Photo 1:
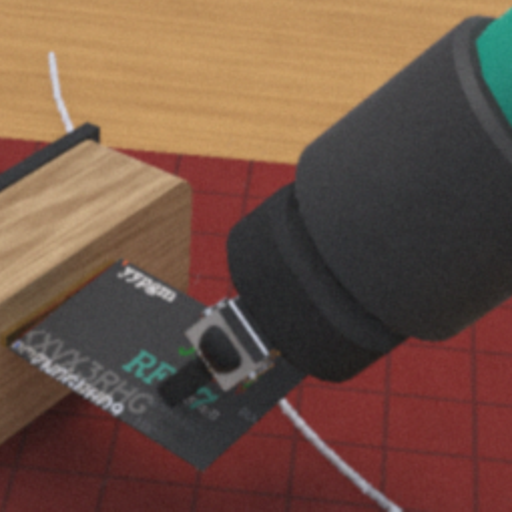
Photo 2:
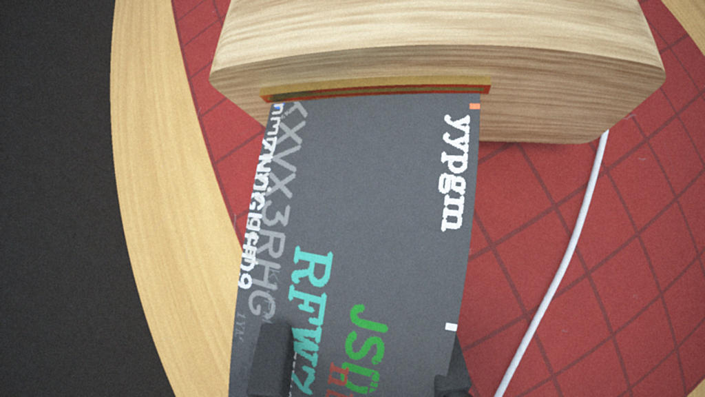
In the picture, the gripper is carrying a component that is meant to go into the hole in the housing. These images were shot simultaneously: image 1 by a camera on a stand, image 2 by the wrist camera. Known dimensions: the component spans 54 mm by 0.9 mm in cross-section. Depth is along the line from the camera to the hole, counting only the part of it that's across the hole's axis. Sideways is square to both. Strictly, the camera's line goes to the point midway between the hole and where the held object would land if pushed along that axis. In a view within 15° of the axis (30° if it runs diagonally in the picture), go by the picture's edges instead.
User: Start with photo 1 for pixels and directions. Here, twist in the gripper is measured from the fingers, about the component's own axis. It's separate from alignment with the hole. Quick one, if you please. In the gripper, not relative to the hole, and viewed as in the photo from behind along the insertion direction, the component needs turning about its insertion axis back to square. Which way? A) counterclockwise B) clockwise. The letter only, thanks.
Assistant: B

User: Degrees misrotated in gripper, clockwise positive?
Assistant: -25°

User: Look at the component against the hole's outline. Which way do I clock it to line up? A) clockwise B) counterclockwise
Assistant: A

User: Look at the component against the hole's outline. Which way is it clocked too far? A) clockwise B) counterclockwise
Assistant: B

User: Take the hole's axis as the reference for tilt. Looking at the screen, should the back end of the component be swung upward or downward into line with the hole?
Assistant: upward

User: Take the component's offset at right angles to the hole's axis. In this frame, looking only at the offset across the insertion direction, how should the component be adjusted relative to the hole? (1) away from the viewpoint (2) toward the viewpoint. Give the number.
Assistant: 1

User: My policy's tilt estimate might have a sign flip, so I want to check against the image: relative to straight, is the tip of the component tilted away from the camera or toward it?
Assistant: The tip is tilted away from the camera.

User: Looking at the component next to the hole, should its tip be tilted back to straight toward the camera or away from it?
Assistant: Its tip should be tilted back toward the camera.

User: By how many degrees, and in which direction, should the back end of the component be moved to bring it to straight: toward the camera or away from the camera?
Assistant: 4°, away from the camera

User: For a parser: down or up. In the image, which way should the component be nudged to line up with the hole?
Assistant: down
